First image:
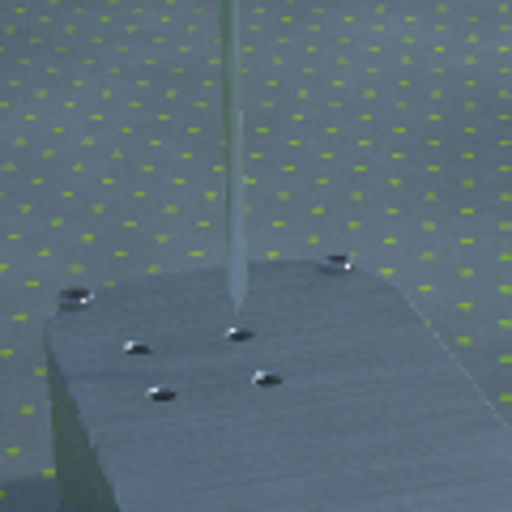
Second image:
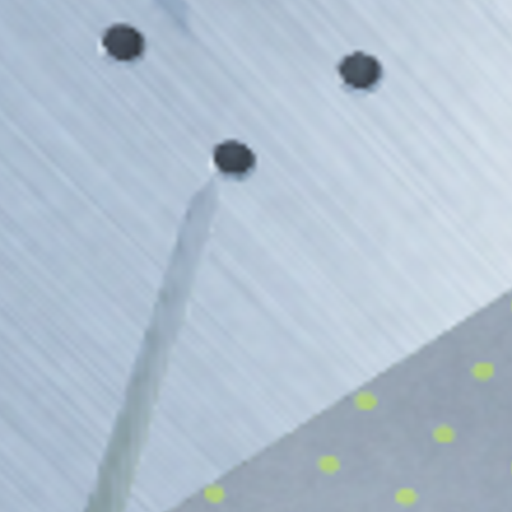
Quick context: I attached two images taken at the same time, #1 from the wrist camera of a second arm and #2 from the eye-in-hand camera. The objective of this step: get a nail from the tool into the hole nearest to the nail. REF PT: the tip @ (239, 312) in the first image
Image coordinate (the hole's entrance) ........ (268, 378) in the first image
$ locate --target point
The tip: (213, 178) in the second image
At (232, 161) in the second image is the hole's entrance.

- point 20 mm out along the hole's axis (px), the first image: (264, 211)
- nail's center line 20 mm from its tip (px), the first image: (233, 141)
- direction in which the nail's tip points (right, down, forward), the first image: [0.05, 0.88, 0.46]
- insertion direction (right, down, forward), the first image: [0.05, 0.89, 0.46]
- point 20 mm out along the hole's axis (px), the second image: (180, 332)
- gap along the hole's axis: 7.4 mm
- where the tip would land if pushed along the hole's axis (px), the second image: (231, 121)
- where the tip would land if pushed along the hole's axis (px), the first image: (240, 373)
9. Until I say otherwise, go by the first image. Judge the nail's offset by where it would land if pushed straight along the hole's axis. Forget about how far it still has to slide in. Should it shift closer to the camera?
Yes
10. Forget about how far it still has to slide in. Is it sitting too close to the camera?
No
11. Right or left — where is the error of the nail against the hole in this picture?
Left
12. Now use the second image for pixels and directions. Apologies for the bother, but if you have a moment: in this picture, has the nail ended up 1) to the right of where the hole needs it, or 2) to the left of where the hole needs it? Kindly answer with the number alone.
2
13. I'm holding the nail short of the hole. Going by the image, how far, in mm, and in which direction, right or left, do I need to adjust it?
0.9 mm, right
